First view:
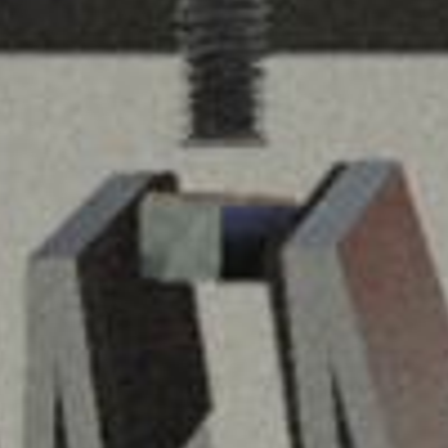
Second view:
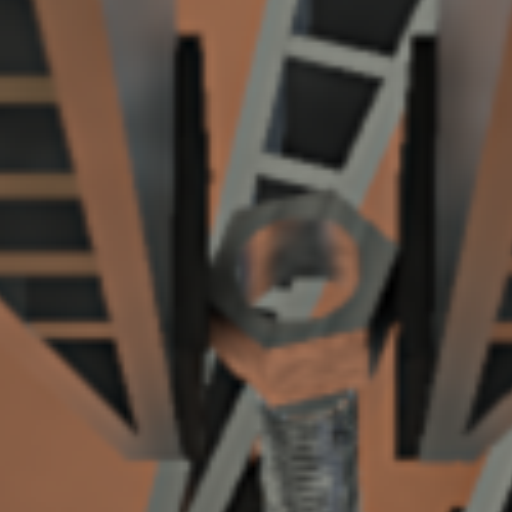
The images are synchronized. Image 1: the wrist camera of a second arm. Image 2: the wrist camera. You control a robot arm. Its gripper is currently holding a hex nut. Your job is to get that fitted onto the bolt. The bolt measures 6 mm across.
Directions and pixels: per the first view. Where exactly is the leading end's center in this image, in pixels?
(221, 195)
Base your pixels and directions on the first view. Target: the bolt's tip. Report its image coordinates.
(224, 147)
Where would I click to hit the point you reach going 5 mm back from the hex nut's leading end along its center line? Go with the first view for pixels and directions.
(218, 276)
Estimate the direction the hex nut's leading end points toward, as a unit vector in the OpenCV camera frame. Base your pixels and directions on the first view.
[0.04, -0.98, -0.20]
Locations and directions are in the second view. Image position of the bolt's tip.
(305, 375)
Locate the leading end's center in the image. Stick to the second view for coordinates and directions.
(306, 329)
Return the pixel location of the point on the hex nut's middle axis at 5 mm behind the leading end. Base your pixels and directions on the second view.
(298, 269)
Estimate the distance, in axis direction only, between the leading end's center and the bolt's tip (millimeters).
3 mm
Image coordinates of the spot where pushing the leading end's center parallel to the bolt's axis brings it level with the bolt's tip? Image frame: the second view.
(307, 363)
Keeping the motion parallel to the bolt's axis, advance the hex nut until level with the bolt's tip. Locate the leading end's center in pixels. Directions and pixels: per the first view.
(221, 147)
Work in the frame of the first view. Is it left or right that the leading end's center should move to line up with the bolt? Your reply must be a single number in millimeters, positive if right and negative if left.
0
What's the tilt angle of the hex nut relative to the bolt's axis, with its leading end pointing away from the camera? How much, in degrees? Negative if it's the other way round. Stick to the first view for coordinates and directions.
-2
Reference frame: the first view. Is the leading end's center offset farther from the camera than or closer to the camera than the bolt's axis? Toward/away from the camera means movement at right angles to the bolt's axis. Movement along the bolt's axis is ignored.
closer
